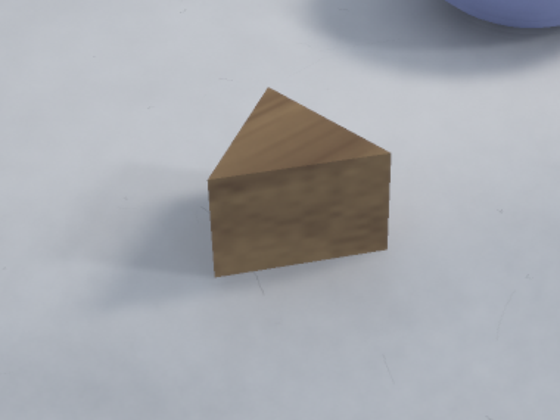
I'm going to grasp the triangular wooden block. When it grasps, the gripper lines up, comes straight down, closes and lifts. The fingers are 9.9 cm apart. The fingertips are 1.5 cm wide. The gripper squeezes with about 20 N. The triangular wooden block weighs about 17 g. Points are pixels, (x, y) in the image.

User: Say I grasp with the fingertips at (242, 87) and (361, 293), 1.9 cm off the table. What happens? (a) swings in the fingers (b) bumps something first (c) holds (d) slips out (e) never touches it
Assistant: c
